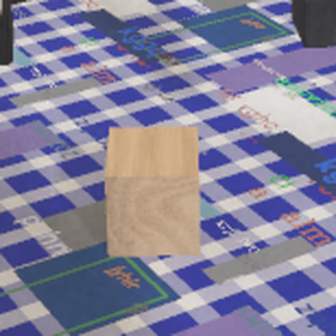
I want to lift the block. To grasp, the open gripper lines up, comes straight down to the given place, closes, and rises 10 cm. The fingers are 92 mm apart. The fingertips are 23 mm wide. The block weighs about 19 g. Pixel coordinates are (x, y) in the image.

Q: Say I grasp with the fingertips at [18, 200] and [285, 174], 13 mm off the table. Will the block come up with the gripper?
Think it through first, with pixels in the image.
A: Way in: clear.
The fingers overlap it by 17 mm from their tips.
Width at the pads: 33 mm
Once gripped, the pads press on it head-on.
Weight: about 19 g
Center of mass: [154, 190], 7 mm horizontally from the middle of where it's gripped
The pads can hold that.
Answer: Yes.
